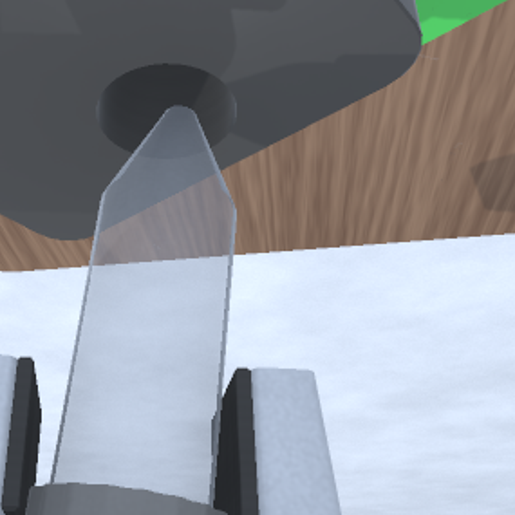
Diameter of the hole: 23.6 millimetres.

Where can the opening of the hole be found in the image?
(166, 115)
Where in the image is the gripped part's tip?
(180, 116)
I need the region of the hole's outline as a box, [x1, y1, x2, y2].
[96, 63, 237, 158]
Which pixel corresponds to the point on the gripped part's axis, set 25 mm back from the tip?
(163, 248)
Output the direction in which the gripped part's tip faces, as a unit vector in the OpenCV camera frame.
[0.14, -0.89, 0.44]
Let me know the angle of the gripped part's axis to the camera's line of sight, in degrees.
50
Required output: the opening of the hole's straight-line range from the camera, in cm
12.5 cm
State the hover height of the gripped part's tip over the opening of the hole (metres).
0.0027
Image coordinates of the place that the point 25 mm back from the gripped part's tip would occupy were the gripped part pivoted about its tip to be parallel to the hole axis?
(180, 248)
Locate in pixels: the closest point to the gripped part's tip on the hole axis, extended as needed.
(166, 127)
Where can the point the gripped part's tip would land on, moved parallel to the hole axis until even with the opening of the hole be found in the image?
(180, 103)
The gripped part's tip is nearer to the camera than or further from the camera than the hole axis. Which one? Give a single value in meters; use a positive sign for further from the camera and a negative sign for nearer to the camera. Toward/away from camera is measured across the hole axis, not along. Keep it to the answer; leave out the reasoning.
-0.0027
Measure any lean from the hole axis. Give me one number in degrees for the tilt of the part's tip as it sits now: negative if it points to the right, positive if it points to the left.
-6°
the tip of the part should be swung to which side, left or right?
left
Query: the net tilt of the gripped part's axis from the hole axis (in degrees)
6
